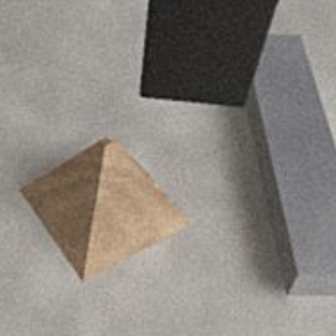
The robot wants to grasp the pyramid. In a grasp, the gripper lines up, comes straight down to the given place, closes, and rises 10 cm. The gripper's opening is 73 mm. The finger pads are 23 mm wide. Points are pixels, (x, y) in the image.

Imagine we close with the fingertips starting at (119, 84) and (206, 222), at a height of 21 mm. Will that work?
No
